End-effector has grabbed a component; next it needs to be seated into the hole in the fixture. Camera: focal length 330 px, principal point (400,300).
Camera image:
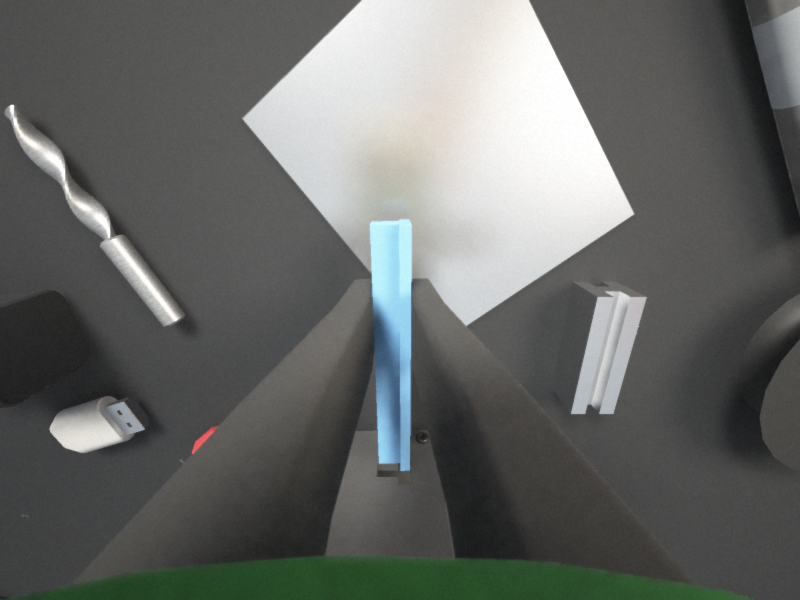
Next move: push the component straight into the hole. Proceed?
Yes. It's lined up and straight, so push it straight in.

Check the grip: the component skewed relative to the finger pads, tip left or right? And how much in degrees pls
0.2° left

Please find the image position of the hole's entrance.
(393,469)

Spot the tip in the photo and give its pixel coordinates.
(394,458)

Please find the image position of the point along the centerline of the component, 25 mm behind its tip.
(393,399)

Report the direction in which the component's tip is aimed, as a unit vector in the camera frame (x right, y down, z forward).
[0.01, 0.93, 0.36]

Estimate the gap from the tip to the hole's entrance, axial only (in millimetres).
4.8

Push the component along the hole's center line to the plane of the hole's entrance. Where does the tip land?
(394,469)

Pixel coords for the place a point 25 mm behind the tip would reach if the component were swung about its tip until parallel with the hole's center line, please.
(393,399)

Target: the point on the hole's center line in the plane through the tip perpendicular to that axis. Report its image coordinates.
(393,459)
